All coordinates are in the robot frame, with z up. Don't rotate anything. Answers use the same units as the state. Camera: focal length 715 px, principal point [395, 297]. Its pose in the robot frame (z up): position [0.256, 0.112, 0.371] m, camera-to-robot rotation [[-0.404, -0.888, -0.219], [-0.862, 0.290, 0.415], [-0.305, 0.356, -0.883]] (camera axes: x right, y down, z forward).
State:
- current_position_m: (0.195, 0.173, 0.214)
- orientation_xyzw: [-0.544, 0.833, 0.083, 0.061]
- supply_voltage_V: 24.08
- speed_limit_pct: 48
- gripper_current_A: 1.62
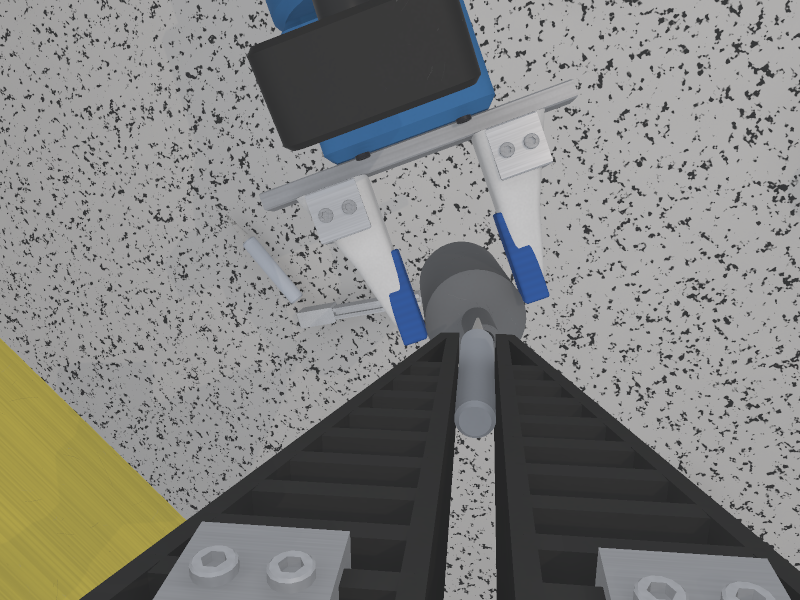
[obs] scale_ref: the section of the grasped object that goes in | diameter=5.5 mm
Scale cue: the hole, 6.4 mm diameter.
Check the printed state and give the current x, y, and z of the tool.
(0.195, 0.173, 0.214)
